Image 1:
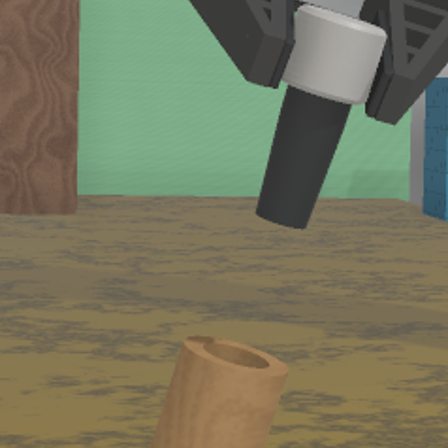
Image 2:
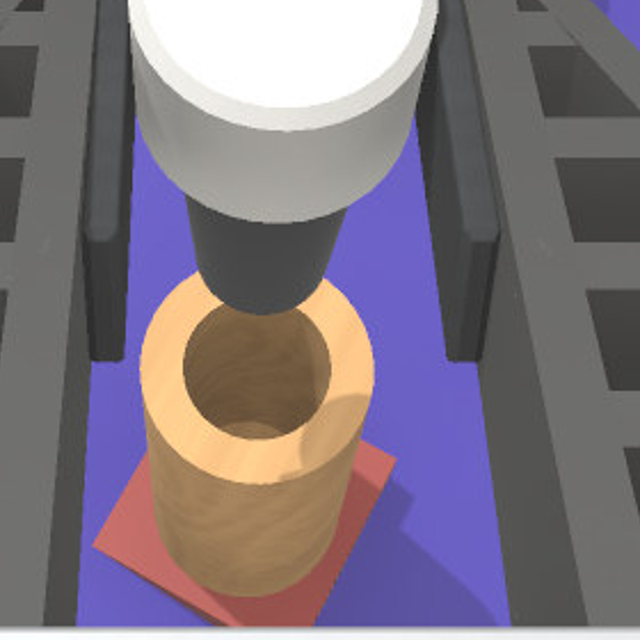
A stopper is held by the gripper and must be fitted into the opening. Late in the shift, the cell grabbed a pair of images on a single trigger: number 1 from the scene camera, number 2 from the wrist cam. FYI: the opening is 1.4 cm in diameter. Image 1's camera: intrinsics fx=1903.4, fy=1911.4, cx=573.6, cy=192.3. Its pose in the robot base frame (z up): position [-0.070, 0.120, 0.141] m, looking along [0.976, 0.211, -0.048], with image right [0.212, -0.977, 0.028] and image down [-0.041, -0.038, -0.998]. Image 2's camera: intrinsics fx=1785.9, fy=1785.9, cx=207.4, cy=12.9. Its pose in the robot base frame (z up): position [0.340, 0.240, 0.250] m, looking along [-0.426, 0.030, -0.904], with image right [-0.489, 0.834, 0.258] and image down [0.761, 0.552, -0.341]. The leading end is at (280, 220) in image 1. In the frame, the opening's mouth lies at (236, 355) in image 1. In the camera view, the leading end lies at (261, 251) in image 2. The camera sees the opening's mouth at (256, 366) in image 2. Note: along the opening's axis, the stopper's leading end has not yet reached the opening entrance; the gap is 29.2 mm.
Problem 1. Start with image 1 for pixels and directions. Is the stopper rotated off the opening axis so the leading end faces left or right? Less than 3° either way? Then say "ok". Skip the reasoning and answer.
ok
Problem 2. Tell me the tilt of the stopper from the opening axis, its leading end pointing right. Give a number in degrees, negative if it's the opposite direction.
0
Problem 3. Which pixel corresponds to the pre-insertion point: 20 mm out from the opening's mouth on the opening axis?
(265, 262)
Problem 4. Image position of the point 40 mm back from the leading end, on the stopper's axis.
(340, 30)
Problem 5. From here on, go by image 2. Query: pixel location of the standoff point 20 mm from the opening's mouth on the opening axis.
(262, 292)
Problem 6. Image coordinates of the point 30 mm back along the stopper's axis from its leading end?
(275, 81)
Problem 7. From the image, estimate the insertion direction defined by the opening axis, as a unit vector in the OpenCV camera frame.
[0.00, 0.49, 0.87]
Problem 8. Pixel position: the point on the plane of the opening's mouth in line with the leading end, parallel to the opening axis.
(253, 367)
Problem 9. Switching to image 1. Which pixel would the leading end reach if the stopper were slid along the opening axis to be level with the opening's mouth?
(238, 355)
